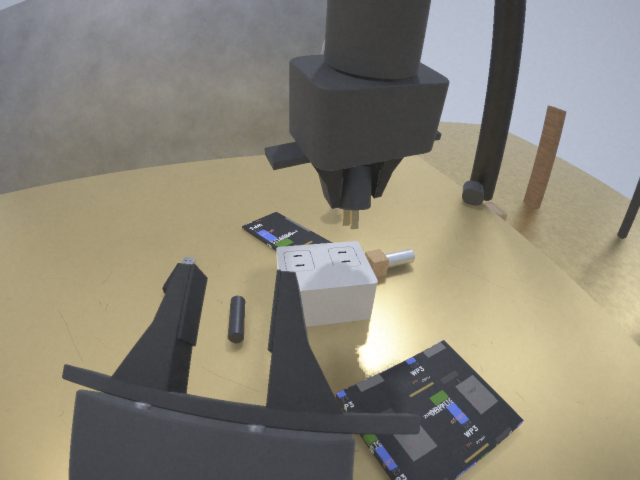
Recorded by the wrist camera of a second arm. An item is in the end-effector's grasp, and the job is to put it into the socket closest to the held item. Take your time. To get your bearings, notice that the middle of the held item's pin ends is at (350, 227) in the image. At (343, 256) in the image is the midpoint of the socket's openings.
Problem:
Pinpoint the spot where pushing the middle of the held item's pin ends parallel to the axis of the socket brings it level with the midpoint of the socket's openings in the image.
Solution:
(347, 256)
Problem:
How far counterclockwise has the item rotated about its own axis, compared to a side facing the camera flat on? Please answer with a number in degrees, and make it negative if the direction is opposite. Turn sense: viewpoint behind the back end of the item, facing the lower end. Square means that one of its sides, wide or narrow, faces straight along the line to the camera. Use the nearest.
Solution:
+30
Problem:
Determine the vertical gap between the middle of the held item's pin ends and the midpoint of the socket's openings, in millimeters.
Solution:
27.5 mm
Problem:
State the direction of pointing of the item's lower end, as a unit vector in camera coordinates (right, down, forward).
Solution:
[-0.01, 0.97, 0.25]
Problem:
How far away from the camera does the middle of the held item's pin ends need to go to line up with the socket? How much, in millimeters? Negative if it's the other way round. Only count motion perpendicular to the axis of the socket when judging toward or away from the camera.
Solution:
-0.4
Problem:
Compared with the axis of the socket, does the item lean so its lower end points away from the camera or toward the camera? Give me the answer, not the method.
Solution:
toward
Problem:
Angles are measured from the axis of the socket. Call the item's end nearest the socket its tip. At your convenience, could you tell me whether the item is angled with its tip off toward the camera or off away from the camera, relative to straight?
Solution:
Toward
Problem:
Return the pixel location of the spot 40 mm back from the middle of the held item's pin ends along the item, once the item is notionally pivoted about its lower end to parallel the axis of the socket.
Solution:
(354, 178)
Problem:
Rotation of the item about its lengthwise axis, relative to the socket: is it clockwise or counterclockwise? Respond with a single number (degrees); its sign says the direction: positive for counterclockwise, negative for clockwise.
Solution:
+13
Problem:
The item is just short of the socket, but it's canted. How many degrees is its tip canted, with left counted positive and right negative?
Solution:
-3°
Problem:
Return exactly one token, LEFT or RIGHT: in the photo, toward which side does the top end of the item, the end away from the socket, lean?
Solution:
LEFT
